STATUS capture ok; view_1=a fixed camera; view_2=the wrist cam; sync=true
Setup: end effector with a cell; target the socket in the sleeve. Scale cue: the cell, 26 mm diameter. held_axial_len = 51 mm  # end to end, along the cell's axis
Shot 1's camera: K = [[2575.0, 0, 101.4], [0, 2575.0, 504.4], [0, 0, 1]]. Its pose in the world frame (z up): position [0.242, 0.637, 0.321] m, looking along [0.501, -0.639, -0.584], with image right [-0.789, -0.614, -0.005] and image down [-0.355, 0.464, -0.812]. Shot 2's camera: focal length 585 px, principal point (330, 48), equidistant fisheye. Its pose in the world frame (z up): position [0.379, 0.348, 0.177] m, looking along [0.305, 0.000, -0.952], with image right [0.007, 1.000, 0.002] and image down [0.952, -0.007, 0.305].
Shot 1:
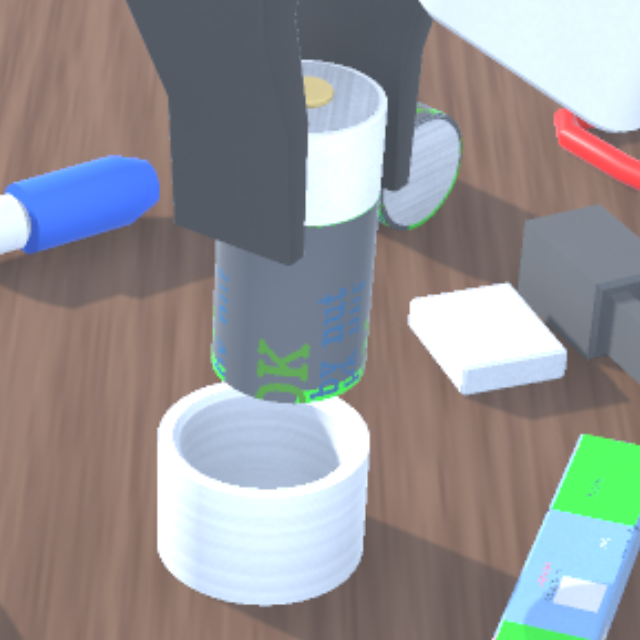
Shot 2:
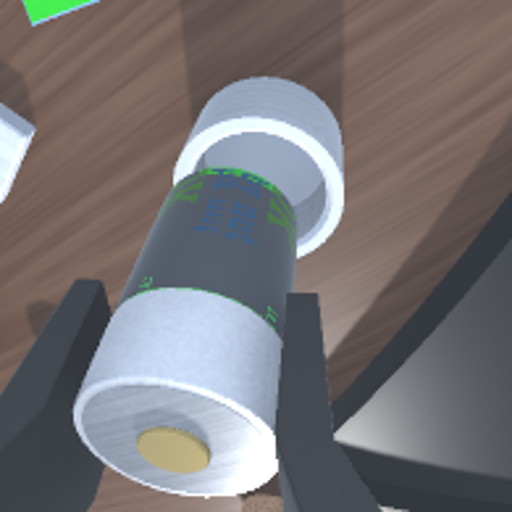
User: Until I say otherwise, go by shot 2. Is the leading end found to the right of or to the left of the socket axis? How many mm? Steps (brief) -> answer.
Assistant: Leading end at (229, 226), socket at (257, 196)
Gap along the axis ≈ 14.0 mm
Pushed straight in, it lands at (239, 188)
Its miss has a component of 19.5 px to the left
Scale that way ≈ 4.79 px/mm
Offset = 19.5 / 4.79 = 4.1 mm
Answer: 4.1 mm left
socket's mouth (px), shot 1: (263, 436)
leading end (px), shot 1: (288, 361)
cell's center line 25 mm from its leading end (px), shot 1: (296, 233)
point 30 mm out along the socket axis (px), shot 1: (269, 285)
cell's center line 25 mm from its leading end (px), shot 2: (206, 315)
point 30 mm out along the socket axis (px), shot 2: (238, 290)
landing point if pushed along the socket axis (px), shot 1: (285, 430)
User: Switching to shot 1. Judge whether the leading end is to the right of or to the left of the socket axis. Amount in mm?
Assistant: 3.6 mm right
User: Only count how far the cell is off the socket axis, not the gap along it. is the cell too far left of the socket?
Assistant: no
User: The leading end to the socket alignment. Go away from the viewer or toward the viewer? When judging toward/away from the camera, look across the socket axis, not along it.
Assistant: toward
